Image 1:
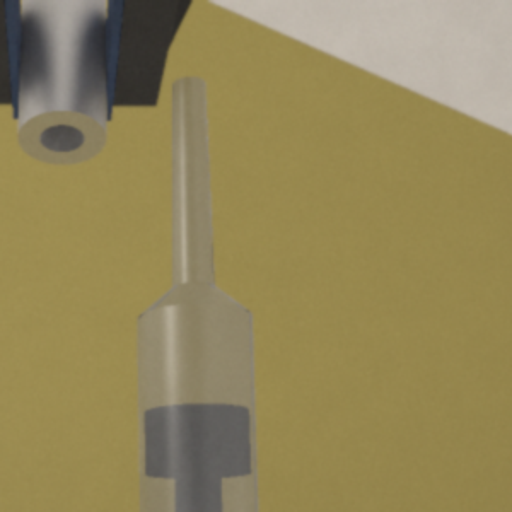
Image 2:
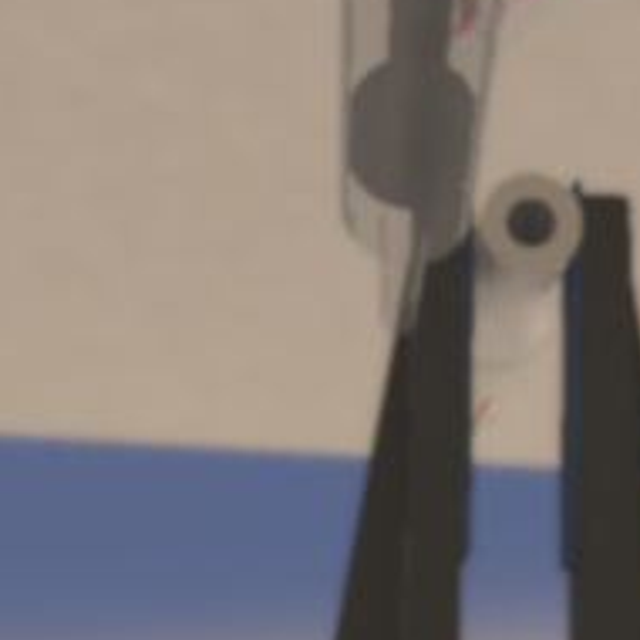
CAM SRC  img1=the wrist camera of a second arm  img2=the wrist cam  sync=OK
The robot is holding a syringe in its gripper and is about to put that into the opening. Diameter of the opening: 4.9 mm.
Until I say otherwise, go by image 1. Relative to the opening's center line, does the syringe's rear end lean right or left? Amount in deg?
0°
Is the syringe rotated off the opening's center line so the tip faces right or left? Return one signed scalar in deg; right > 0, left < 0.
0
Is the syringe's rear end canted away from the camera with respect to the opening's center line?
yes
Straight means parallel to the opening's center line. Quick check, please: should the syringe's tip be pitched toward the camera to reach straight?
No
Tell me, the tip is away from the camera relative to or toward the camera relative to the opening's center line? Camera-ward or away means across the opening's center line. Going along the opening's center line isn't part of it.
toward
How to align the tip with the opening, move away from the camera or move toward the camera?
away
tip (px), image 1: (188, 84)
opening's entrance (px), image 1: (62, 138)
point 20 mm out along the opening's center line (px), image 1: (59, 303)
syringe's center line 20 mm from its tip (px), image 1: (193, 279)
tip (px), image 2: (397, 319)
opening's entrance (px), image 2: (531, 222)
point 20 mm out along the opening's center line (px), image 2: (557, 165)
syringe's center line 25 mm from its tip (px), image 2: (406, 198)
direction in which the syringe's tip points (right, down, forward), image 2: [-0.04, 0.29, 0.96]
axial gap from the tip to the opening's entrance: 0.5 mm
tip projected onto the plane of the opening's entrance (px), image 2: (397, 320)
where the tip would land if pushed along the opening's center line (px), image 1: (188, 80)
